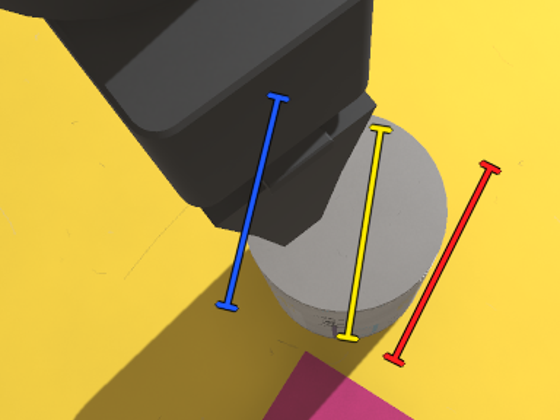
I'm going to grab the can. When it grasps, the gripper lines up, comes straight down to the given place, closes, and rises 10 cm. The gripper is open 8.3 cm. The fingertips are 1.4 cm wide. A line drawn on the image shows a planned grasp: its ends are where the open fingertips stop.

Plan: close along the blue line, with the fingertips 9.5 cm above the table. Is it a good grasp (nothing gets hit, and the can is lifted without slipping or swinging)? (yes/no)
no
